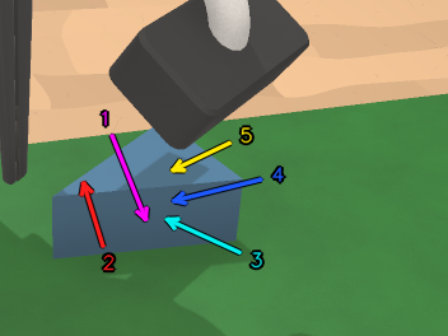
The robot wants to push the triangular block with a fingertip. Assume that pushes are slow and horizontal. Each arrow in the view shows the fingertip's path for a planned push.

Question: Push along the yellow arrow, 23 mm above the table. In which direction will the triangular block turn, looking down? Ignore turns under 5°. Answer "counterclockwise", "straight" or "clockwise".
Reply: straight
